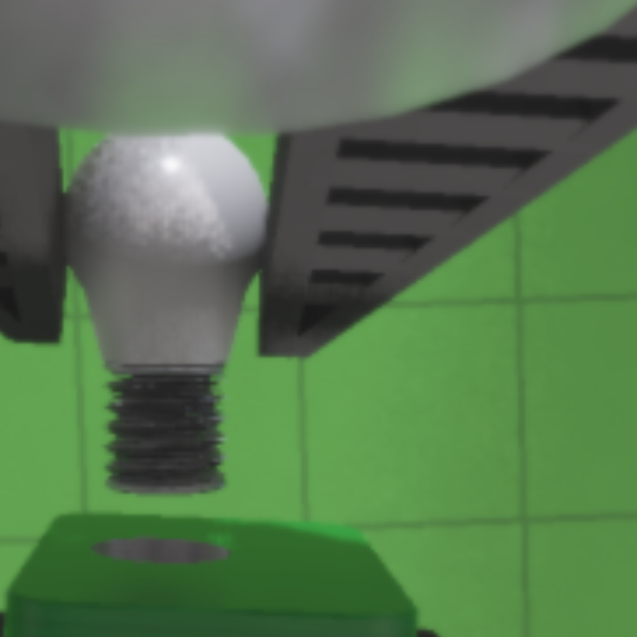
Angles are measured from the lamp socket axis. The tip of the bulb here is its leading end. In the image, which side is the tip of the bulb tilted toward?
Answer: Right

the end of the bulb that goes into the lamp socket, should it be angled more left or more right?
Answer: left

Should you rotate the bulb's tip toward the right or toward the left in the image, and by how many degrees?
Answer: Toward the left, 3°
